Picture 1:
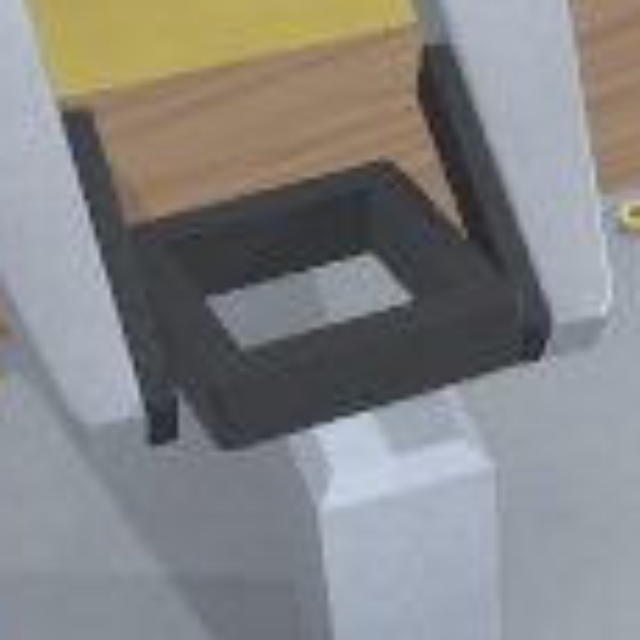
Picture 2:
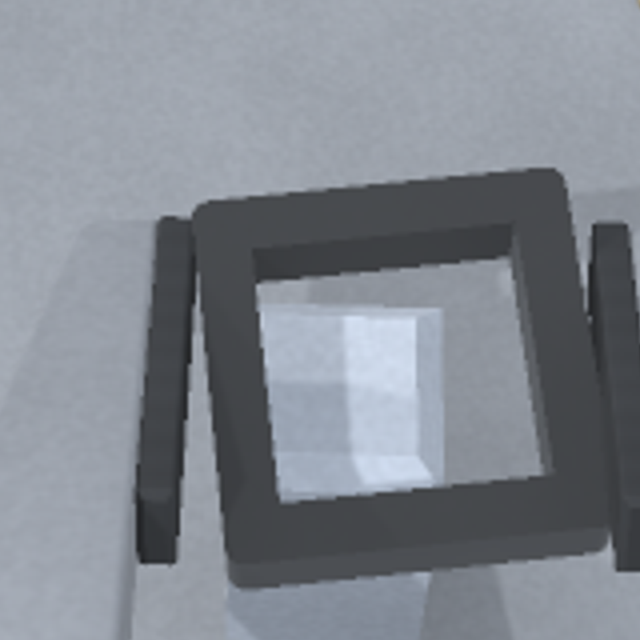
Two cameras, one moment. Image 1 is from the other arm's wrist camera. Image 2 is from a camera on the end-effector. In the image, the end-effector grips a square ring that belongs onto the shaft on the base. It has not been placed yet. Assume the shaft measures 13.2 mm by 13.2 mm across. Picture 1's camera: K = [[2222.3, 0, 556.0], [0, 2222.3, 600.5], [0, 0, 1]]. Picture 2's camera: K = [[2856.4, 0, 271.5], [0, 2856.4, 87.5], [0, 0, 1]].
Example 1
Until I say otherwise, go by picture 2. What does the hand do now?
Swing the square ring's top 8 degrees away from the camera, pivoting on its lower end. Turn it 7 degrees clockwise, as seen from its top. Shift the square ring 3.6 mm left and 3.2 mm away from the camera. Then push it straight on.
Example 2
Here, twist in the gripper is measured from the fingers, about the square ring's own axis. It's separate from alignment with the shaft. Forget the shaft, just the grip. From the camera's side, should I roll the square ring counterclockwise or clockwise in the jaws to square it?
clockwise
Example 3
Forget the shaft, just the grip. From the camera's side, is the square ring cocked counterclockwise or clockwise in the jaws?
counterclockwise
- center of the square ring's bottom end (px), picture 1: (314, 331)
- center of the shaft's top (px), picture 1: (378, 412)
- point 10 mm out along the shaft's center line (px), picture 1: (368, 306)
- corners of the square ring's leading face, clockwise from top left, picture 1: (112, 298), (395, 221), (527, 365), (221, 458)
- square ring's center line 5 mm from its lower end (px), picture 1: (308, 270)
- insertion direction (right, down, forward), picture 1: [0.01, 0.67, 0.74]
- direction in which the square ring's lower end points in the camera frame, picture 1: [0.02, 0.77, 0.64]
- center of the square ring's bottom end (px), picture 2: (397, 391)
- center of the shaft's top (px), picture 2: (339, 383)
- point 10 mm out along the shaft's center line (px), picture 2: (347, 305)
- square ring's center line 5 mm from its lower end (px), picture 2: (399, 362)
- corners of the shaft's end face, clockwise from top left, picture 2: (263, 313), (416, 318), (417, 456), (260, 451)
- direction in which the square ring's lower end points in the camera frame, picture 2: [0.01, 0.44, 0.90]
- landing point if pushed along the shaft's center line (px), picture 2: (391, 436)
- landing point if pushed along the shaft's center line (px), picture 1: (322, 392)
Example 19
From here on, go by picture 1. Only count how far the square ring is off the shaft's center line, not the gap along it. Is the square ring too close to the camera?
No.
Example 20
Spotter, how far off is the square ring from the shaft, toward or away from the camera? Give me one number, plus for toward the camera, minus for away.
-2.7 mm
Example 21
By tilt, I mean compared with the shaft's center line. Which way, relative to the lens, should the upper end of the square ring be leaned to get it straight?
Toward the lens
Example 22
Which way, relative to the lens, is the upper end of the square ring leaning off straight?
Away from the lens
